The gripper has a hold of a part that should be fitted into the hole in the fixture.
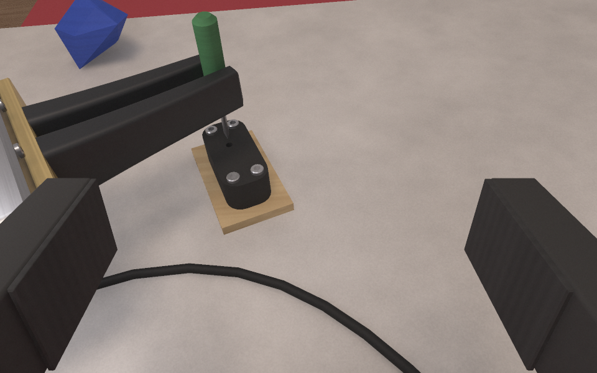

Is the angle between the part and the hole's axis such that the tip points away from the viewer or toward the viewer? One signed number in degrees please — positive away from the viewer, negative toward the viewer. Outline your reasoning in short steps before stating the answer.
If it were straight, the part would be seen about 52° from end-on
It's seen about 48° from end-on
Its top leans 52 - 48 = 4° toward the viewer, so its tip points away from the viewer
Final answer: 4

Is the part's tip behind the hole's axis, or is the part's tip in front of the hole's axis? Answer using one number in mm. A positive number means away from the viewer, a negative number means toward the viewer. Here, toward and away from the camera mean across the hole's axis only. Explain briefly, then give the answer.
Tip at [227, 138], hole at [229, 144]
Gap along the axis ≈ 1.1 mm
Pushed straight in, it lands at [228, 140]
Its miss has a component of 4.8 px away from the viewer
Scale that way ≈ 1.28 px/mm
Offset = 4.8 / 1.28 = 3.8 mm
Final answer: 3.8
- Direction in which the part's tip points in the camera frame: [0.03, 0.64, 0.77]
